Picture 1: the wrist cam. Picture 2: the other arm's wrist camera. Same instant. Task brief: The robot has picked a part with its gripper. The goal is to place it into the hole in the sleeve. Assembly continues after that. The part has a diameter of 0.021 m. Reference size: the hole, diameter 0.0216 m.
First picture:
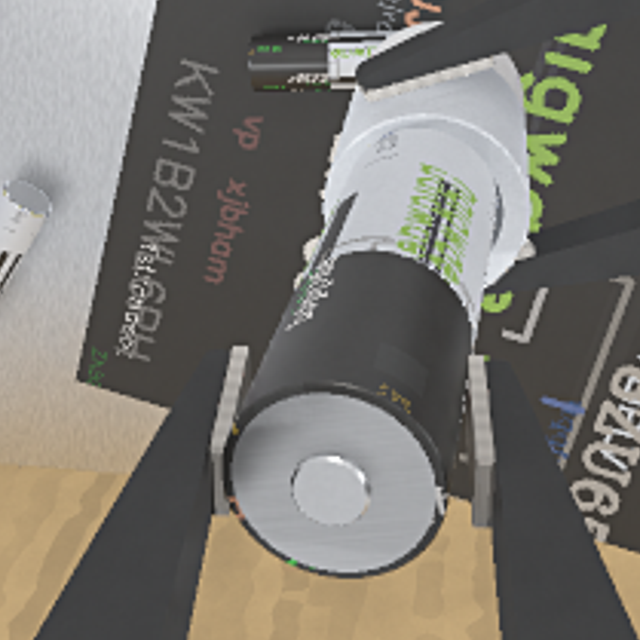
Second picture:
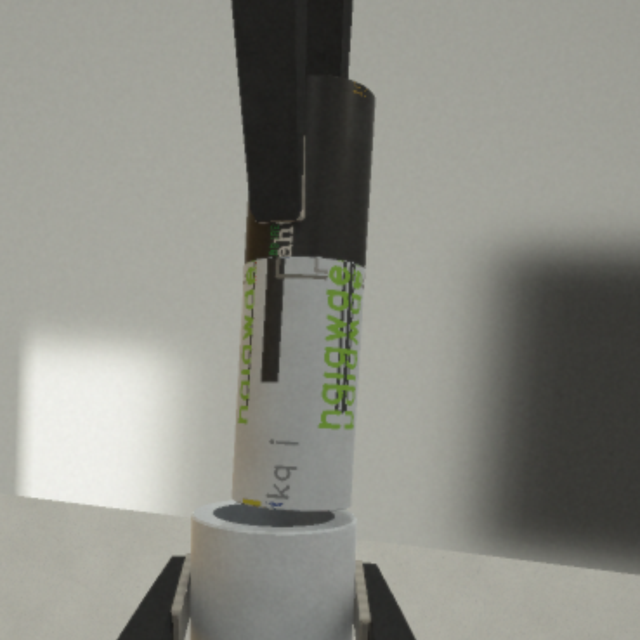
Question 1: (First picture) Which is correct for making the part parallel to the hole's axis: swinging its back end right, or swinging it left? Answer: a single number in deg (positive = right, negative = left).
4

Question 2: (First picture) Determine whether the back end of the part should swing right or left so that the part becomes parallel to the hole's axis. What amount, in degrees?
Right, 4°

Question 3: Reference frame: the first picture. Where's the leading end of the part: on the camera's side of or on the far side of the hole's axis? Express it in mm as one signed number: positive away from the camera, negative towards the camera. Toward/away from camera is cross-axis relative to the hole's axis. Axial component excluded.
-2.8

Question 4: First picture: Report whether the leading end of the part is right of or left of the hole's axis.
Left

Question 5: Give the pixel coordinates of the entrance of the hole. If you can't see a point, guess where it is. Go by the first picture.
(425, 212)

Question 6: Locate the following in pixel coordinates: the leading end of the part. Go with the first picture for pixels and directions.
(421, 198)

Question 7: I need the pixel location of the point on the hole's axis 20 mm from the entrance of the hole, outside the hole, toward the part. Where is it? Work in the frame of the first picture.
(418, 275)

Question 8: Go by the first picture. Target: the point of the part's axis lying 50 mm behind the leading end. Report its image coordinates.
(365, 376)

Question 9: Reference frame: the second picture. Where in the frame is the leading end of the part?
(290, 503)

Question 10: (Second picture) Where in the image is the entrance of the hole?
(273, 513)

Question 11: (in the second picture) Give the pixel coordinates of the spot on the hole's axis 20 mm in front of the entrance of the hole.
(276, 400)

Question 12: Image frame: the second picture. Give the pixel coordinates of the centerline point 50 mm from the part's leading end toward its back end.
(307, 216)

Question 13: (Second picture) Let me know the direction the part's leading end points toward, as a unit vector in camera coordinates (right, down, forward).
[-0.05, 1.00, 0.04]

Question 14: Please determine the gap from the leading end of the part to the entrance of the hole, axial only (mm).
2.0 mm

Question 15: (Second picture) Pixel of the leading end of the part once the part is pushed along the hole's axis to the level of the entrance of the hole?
(290, 514)

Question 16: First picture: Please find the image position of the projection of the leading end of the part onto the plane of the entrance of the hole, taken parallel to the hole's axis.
(421, 193)
